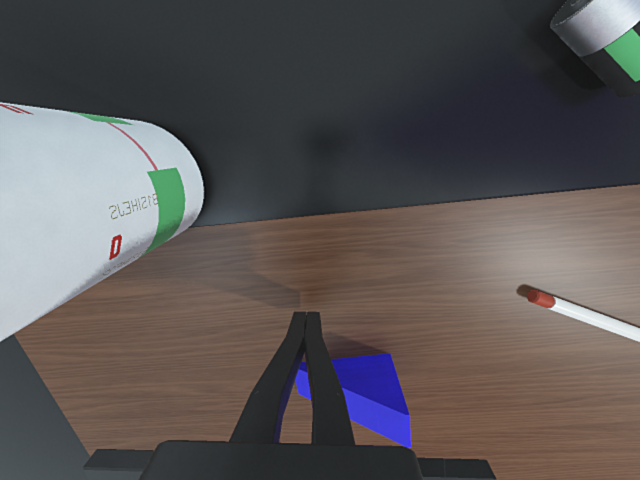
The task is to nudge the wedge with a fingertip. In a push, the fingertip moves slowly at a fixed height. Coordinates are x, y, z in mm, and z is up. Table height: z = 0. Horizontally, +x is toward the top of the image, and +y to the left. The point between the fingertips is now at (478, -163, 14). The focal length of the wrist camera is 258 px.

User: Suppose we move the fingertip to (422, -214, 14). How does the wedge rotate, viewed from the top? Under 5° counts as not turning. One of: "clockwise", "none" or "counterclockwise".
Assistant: clockwise

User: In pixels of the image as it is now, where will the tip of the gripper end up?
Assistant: (378, 386)

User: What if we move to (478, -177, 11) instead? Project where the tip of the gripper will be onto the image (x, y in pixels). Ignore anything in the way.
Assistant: (328, 317)

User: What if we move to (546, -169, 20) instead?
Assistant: (314, 222)
